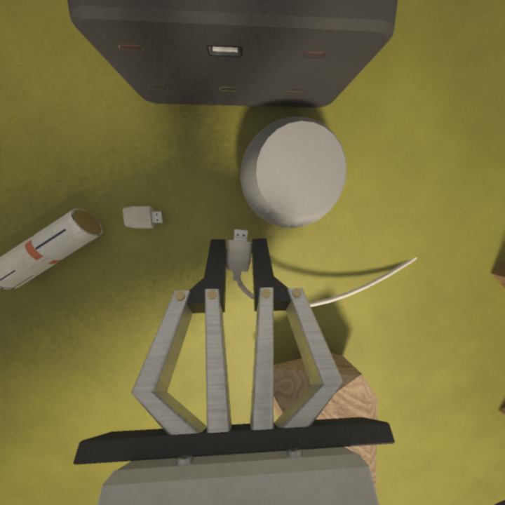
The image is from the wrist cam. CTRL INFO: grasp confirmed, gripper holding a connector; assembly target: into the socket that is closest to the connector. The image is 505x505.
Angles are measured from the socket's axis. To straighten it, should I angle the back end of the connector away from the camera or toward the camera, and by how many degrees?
Away from the camera, 12 degrees
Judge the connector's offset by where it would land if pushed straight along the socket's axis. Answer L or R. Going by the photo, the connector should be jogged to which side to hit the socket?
L
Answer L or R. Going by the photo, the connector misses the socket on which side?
R
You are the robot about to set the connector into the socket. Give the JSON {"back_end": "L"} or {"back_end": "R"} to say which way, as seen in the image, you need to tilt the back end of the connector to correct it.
{"back_end": "R"}
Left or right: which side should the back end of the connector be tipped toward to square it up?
Right
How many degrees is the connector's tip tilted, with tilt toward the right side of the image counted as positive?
6°
